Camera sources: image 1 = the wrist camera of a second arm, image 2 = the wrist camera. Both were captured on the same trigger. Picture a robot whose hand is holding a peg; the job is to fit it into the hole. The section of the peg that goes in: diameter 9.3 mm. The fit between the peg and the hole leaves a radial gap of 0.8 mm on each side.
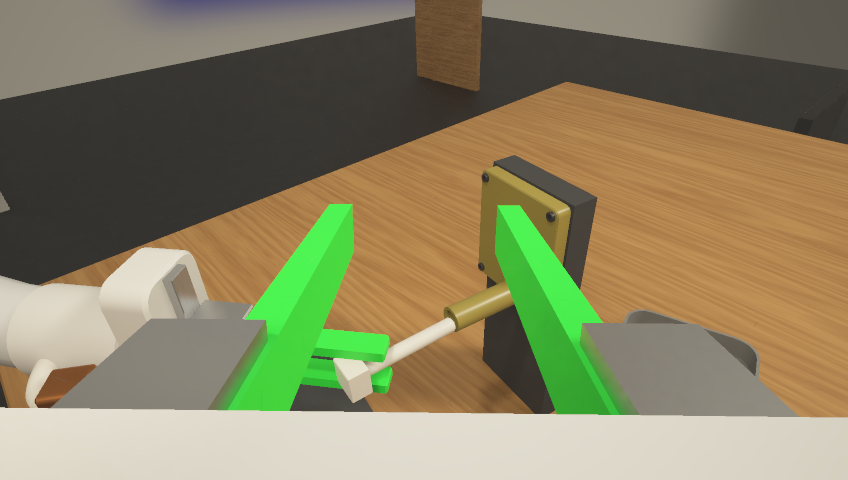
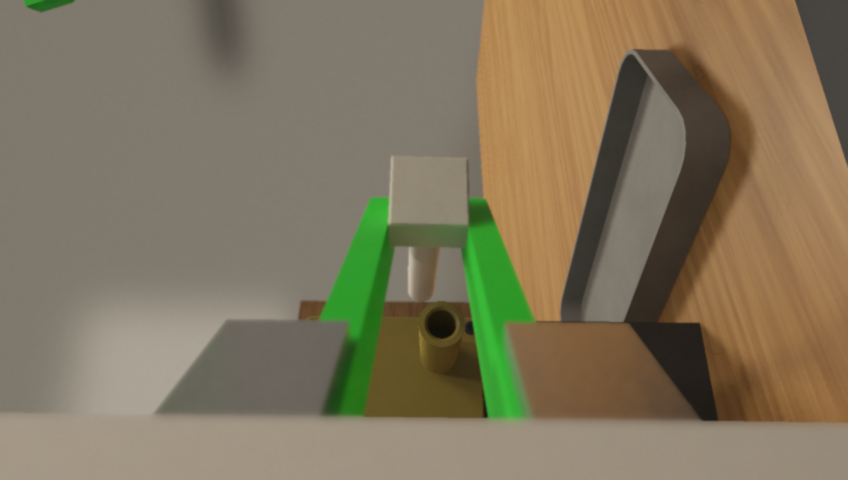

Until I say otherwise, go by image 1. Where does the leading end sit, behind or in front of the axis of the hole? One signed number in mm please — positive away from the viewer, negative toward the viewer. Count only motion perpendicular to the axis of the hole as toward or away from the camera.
-13.0

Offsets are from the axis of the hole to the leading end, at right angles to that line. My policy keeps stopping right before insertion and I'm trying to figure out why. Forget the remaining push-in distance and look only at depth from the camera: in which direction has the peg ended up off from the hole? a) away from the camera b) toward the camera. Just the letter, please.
b

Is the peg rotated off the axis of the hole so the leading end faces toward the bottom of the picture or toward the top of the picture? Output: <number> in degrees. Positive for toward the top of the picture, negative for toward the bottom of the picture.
3

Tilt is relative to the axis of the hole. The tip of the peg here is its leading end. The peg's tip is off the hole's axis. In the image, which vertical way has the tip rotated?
Up

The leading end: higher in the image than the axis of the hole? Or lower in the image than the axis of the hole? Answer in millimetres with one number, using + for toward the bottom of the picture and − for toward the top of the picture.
2.7
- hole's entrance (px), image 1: (450, 319)
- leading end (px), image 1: (452, 323)
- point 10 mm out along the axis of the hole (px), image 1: (438, 325)
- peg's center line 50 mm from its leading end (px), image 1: (382, 360)
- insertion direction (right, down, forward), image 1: [0.85, -0.31, 0.42]
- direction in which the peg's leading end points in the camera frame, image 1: [0.83, -0.36, 0.42]
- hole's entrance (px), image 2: (441, 323)
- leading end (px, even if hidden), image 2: (420, 290)
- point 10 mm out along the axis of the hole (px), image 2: (442, 317)
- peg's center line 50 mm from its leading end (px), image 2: (425, 234)
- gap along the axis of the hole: 6.4 mm
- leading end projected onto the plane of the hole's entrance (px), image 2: (421, 295)
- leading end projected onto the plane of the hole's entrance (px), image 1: (460, 319)

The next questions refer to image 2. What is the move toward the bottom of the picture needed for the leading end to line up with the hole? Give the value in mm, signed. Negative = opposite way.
10.7

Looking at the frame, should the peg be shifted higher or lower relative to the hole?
Lower
